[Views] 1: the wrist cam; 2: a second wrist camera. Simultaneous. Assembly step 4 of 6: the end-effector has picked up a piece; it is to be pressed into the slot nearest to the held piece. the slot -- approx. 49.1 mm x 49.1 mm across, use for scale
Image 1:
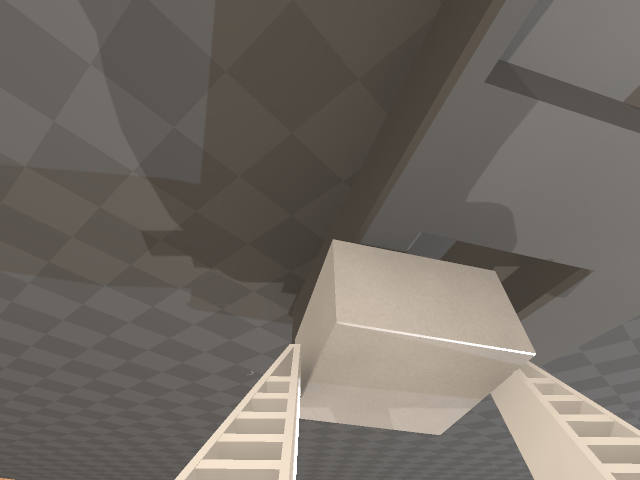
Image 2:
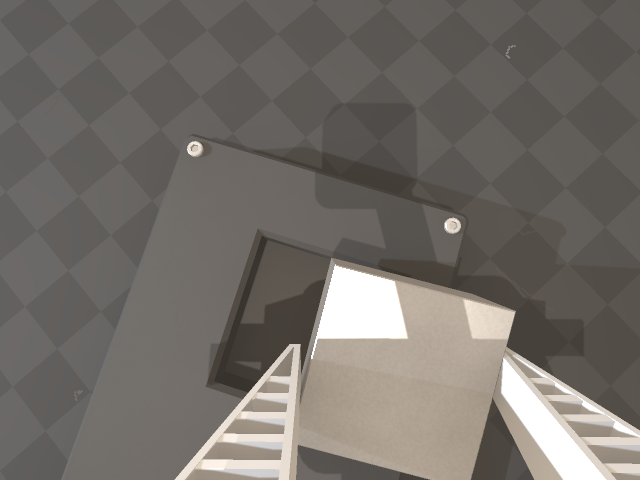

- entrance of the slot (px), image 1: [454, 304]
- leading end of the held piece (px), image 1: [384, 307]
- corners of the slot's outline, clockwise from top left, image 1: [423, 238], [584, 273], [476, 348], [351, 328]
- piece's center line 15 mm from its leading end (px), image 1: [392, 353]
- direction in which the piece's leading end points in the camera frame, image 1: [0.01, -0.65, 0.76]
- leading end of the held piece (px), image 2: [383, 345]
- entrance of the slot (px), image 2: [310, 330]
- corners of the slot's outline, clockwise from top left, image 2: [261, 234], [405, 279], [362, 432], [212, 382]
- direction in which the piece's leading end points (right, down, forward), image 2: [0.01, -0.01, 1.00]
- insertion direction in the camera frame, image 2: [0.01, 0.12, 0.99]
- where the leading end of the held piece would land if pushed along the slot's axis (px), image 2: [381, 343]
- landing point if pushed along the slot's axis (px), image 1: [383, 296]

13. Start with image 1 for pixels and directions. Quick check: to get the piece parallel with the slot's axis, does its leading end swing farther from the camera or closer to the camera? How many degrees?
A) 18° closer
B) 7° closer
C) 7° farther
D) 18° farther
B

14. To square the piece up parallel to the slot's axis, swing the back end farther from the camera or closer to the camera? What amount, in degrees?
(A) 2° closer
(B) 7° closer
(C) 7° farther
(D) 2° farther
C

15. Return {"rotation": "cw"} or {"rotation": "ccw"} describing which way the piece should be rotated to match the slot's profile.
{"rotation": "cw"}

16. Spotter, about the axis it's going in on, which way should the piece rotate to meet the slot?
Clockwise

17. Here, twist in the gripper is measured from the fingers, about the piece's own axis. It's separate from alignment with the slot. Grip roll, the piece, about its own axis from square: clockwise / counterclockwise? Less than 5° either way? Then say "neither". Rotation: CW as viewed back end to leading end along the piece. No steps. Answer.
clockwise

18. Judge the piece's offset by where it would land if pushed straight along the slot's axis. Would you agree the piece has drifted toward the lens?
Yes

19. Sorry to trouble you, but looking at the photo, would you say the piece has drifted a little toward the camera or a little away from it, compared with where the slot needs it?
toward

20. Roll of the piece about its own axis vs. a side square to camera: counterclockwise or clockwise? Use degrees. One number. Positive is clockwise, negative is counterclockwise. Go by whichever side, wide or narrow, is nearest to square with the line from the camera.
27

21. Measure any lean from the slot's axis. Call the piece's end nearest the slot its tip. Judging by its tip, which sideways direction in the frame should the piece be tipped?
Right

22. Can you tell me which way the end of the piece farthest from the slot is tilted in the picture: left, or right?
Right

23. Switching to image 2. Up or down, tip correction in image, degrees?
Down 8°
